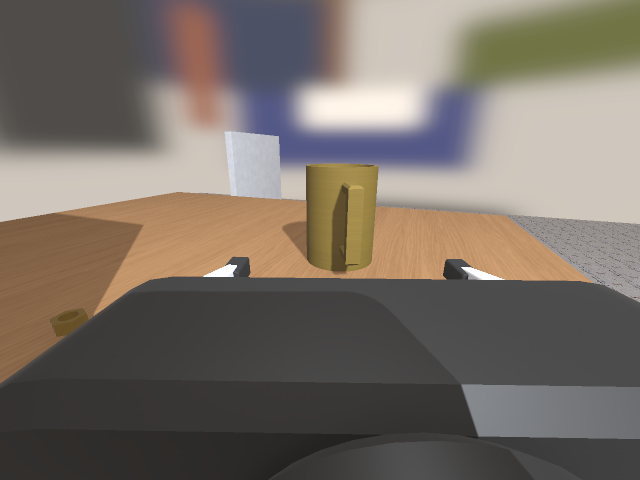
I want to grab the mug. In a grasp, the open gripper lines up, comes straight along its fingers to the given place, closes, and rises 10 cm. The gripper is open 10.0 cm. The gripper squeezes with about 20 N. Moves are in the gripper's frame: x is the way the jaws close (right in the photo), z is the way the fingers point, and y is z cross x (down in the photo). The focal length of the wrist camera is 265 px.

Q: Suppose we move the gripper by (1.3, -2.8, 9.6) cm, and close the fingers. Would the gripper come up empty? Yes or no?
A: No
